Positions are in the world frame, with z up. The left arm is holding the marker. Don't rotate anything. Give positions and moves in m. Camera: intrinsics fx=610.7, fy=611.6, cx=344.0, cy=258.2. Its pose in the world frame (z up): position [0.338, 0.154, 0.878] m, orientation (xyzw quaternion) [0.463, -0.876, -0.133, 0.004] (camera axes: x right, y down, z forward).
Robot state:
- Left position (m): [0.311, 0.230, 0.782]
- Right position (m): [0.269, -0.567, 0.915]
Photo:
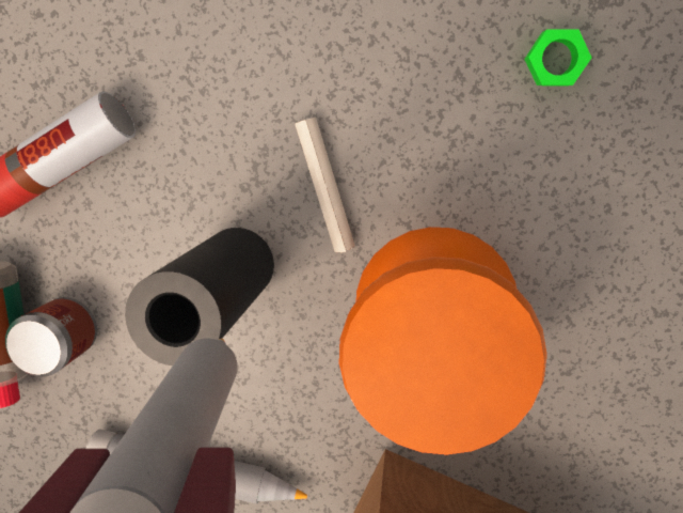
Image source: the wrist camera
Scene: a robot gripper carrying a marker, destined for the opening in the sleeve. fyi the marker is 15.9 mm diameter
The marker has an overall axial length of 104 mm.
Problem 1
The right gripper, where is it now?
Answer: [0.269, -0.567, 0.915]
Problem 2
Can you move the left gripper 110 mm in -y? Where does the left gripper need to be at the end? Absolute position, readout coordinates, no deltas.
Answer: [0.311, 0.120, 0.782]
